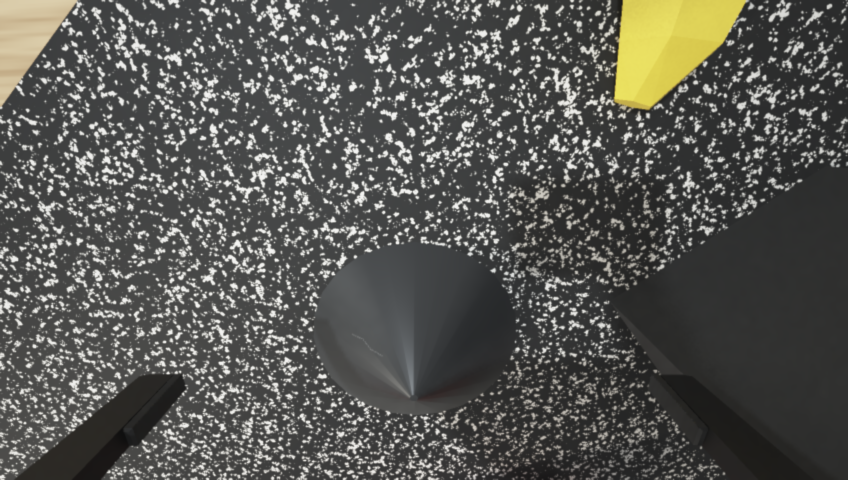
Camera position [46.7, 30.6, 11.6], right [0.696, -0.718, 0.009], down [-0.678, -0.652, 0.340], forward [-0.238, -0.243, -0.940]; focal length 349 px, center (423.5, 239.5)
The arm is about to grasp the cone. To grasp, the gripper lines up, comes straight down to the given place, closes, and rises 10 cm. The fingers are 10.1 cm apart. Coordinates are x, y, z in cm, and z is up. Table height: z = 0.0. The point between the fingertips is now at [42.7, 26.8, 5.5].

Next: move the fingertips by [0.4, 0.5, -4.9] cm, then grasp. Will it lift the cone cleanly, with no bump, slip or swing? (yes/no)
no
